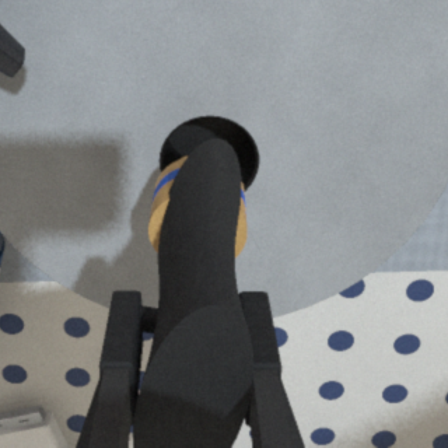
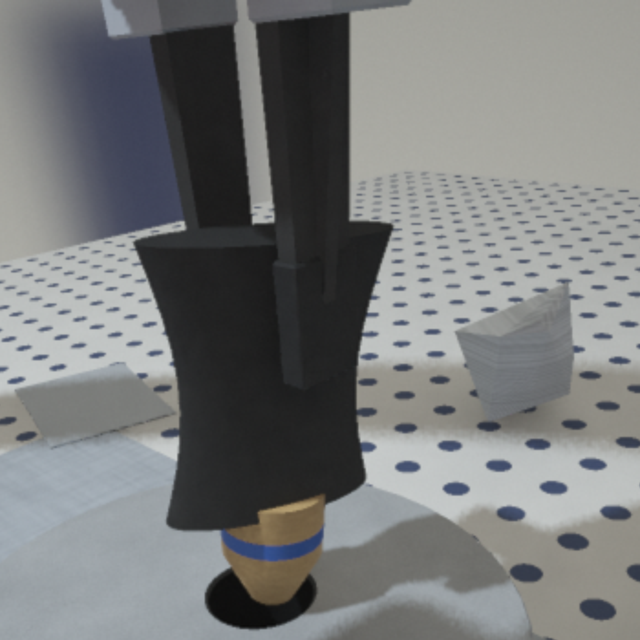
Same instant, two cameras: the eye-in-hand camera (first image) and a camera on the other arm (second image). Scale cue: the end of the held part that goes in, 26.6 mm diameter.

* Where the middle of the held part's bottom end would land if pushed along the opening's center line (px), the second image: [272, 593]
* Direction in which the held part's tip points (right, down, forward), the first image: [0.06, -0.45, 0.89]
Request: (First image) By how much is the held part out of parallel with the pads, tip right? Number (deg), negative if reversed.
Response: 2
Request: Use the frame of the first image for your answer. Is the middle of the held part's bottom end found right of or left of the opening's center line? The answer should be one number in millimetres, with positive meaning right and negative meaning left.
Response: -2.9
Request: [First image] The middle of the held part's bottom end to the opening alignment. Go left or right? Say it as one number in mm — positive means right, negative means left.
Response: 2.9
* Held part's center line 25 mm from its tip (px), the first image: [198, 217]
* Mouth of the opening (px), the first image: [209, 161]
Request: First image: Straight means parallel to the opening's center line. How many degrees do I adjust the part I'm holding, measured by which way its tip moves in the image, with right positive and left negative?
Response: -3°
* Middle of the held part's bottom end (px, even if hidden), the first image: [200, 168]
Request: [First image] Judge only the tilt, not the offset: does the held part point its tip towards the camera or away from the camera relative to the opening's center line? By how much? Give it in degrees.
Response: 5 degrees towards
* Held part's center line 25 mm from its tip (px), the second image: [272, 510]
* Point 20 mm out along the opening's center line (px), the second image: [252, 531]
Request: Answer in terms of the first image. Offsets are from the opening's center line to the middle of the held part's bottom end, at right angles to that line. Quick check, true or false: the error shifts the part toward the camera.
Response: False
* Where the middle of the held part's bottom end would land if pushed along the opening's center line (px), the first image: [200, 167]
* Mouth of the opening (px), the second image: [260, 592]
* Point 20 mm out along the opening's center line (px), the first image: [211, 194]
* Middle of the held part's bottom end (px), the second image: [272, 591]
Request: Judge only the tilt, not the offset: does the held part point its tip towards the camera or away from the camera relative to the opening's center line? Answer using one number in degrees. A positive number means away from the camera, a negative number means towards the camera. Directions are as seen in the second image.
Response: -1
